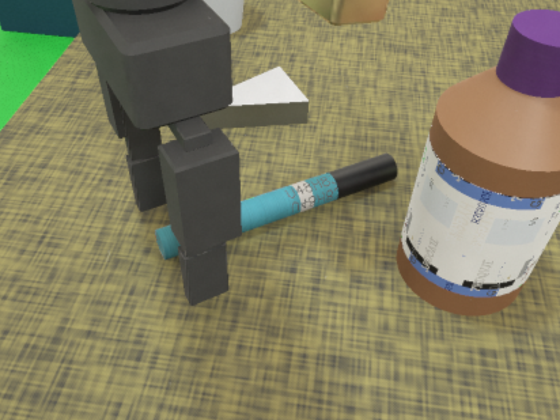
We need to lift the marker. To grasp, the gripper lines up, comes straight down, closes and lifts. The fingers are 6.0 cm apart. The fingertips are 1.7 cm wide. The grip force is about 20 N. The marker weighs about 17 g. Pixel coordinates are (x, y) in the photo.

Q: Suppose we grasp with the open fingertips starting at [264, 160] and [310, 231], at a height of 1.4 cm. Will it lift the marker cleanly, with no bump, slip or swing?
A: No.
